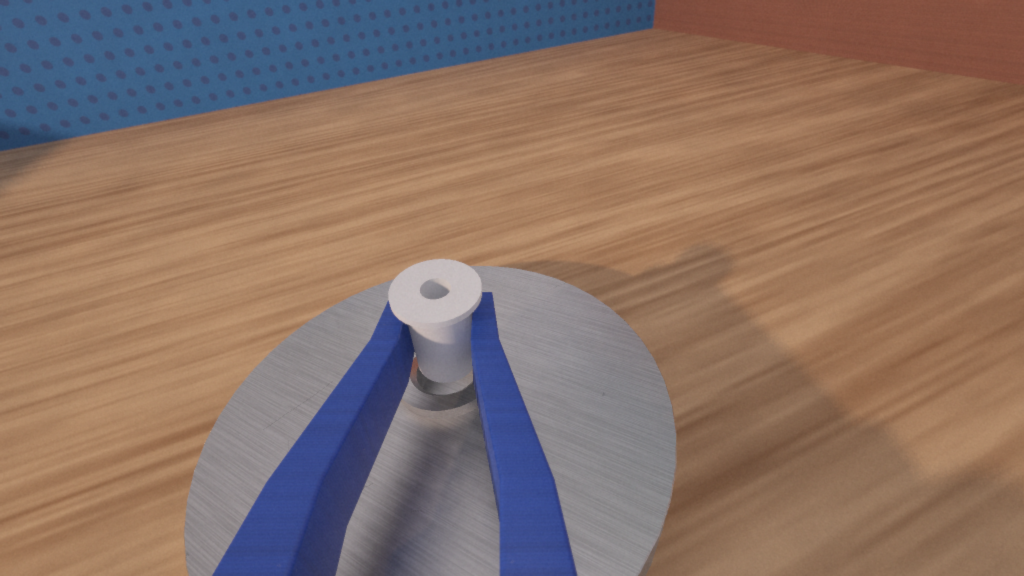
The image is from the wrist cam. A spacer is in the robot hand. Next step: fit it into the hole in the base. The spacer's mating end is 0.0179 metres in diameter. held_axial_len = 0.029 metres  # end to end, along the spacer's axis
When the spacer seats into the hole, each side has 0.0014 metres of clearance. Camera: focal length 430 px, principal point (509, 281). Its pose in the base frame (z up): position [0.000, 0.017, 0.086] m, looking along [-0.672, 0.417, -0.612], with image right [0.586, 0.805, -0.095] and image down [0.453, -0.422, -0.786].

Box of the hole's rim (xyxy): [415, 342, 478, 391]
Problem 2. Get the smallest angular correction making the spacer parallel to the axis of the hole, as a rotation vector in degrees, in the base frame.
[1, -6, 0]
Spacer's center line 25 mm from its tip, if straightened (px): (430, 295)
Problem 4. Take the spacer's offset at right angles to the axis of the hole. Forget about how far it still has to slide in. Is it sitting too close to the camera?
Yes
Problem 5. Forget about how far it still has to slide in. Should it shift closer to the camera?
No
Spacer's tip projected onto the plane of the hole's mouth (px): (452, 374)
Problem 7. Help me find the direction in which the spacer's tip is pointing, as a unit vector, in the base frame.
[-0.11, -0.02, -0.99]
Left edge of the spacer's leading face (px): (418, 365)
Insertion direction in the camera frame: [0.09, 0.79, 0.61]
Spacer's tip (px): (447, 358)
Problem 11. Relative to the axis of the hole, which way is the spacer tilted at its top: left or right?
Right
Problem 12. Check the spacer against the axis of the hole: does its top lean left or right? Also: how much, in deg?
Right, 3°
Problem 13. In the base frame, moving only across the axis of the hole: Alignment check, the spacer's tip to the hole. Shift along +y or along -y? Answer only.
+y
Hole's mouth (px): (446, 365)
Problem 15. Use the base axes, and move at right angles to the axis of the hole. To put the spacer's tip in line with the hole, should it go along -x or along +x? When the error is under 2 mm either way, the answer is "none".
-x
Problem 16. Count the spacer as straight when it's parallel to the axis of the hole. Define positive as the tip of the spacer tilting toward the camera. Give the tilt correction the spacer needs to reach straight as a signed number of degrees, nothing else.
6
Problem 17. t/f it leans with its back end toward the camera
true
